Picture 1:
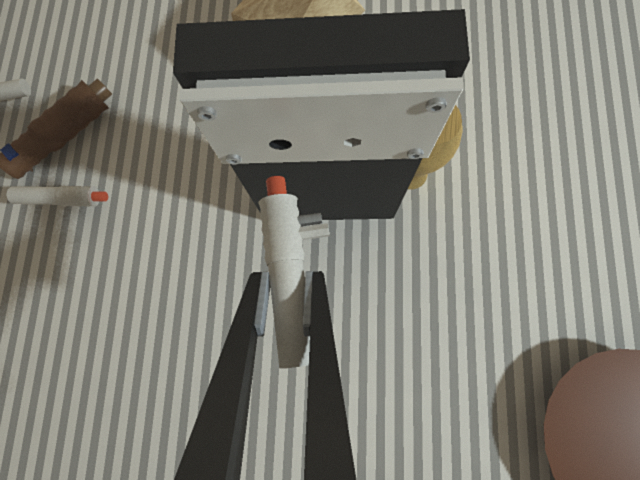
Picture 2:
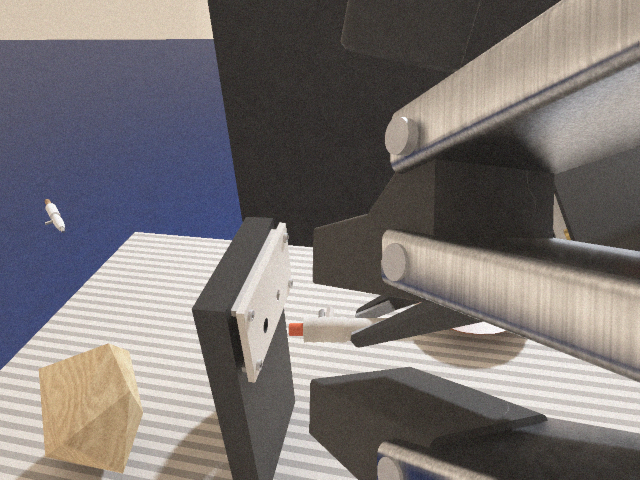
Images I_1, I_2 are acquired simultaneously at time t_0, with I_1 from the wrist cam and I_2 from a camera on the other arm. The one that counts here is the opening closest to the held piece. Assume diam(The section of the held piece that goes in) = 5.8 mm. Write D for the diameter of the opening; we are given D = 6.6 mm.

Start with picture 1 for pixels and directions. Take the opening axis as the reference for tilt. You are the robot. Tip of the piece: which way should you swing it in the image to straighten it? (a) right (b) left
a
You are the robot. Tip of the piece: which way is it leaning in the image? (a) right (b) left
b
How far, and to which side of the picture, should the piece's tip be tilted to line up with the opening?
7° to the right
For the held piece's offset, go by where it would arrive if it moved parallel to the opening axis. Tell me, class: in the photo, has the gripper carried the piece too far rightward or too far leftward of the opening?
It has carried it too far leftward.
